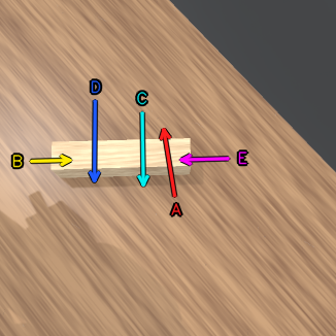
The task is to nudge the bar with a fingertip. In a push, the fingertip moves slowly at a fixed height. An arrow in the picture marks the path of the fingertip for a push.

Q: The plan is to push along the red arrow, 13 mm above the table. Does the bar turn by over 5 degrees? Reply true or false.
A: true
